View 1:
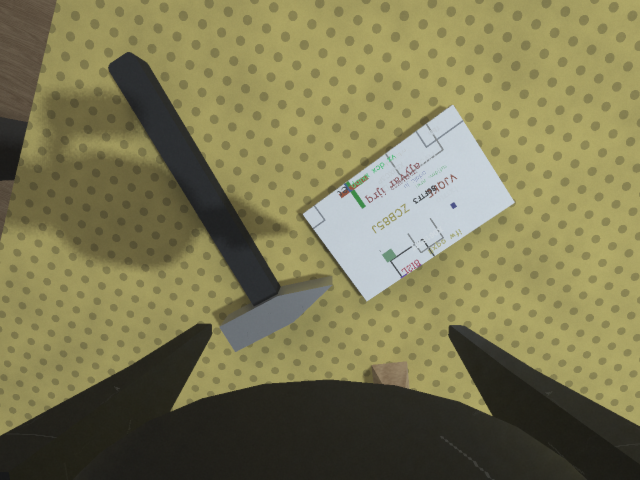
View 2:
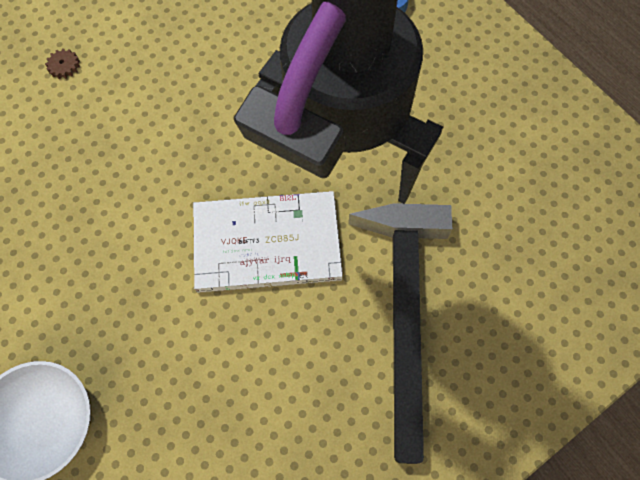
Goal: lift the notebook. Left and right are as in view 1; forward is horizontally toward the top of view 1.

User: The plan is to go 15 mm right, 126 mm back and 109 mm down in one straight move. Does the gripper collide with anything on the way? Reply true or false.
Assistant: false
